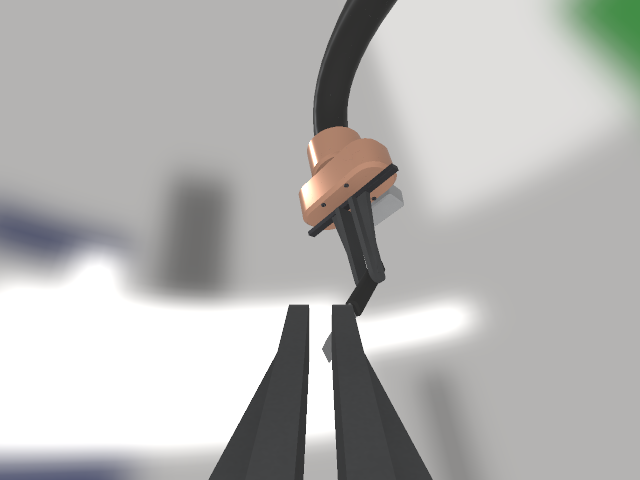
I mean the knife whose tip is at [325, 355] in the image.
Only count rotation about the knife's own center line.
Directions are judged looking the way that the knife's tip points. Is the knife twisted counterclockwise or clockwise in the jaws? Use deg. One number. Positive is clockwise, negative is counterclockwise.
-19

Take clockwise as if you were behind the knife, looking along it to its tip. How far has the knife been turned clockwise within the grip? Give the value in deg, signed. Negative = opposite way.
-19

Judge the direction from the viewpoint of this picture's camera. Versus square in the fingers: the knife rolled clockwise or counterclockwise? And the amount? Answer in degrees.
clockwise, 19°
